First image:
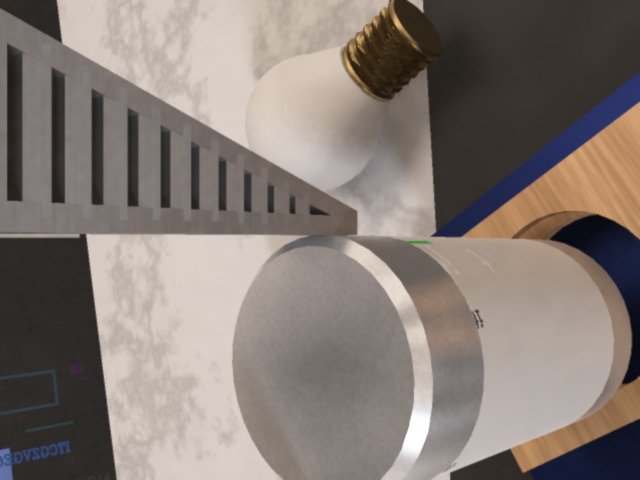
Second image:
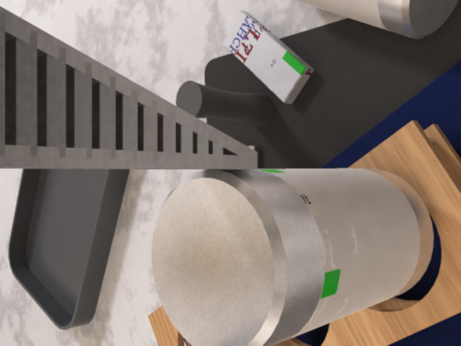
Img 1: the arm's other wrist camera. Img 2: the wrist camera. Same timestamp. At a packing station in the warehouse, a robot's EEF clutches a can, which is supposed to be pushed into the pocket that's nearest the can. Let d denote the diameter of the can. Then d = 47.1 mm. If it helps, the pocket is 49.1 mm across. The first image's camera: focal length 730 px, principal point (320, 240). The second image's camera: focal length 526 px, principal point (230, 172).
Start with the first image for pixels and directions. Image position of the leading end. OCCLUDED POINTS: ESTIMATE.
(541, 331)
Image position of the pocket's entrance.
(570, 303)
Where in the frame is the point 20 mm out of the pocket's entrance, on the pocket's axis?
(534, 308)
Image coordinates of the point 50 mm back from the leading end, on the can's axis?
(428, 350)
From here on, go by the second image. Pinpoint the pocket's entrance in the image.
(377, 247)
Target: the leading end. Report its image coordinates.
(371, 232)
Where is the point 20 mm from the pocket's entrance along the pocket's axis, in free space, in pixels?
(350, 252)
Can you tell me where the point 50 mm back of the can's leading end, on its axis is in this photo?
(289, 248)
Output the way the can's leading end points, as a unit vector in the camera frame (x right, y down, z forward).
[0.68, -0.01, 0.73]
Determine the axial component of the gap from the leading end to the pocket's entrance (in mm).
10 mm
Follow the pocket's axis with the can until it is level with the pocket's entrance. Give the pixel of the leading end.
(385, 230)
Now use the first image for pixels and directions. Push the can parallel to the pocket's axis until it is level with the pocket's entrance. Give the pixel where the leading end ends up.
(559, 327)
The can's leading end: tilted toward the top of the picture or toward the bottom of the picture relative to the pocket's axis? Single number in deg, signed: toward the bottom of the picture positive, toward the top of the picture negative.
1
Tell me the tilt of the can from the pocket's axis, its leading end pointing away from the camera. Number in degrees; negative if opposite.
0
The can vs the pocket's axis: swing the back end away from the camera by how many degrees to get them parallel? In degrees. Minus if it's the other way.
0
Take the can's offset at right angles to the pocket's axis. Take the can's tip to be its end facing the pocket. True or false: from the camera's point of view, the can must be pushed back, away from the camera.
False
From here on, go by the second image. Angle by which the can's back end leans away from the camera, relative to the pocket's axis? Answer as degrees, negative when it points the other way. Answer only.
0
